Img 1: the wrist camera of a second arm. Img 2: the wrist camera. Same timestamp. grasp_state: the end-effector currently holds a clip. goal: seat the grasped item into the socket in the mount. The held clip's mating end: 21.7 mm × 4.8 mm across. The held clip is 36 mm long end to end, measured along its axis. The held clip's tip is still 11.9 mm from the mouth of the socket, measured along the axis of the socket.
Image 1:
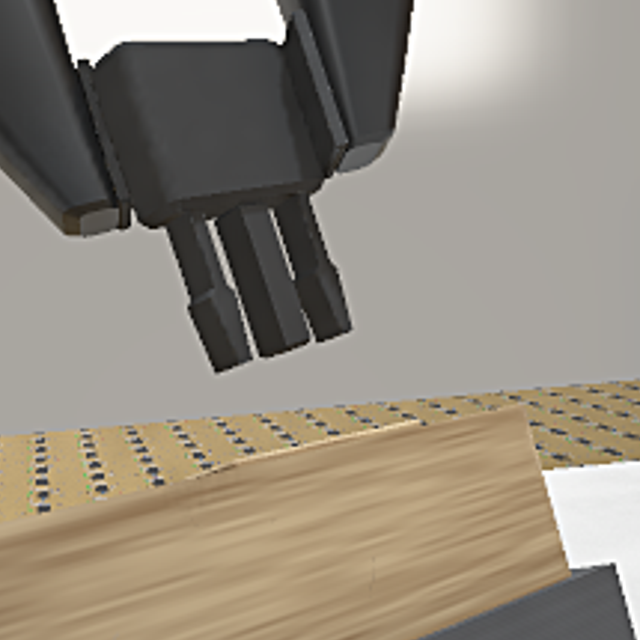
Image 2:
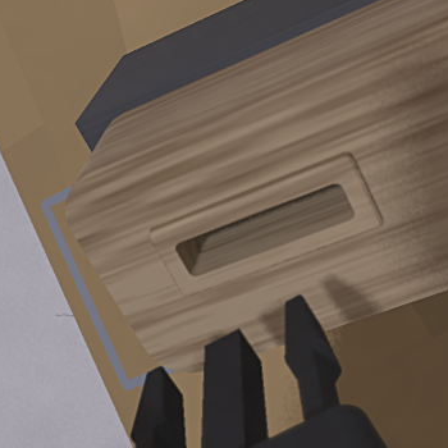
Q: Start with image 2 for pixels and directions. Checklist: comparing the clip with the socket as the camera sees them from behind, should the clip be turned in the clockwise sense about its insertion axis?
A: Yes
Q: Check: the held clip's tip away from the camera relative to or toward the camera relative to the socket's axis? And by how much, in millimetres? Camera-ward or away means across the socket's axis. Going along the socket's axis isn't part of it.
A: Away, 8 mm
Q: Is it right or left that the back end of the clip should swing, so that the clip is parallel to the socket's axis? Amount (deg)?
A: Left, 4 degrees
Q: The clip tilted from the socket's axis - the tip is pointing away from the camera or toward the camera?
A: Away
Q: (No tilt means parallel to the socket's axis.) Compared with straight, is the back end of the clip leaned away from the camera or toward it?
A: Toward the camera
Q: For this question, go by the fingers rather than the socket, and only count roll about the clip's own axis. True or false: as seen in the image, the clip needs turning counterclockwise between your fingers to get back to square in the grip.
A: False
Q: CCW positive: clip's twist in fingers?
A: +31°
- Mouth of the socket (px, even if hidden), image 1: [304, 447]
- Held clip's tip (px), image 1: [286, 351]
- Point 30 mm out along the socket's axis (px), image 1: [232, 185]
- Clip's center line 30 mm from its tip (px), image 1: [203, 103]
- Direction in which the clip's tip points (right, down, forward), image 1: [0.32, 0.94, 0.07]
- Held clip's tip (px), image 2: [233, 350]
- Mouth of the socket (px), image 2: [263, 231]
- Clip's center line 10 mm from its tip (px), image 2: [235, 420]
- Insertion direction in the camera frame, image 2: [0.08, -0.32, 0.94]
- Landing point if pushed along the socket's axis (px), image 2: [238, 281]
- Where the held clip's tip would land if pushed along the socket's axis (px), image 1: [313, 449]
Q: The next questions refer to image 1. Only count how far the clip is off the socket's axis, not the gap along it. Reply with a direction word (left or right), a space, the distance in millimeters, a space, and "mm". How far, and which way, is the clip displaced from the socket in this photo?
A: right 1 mm
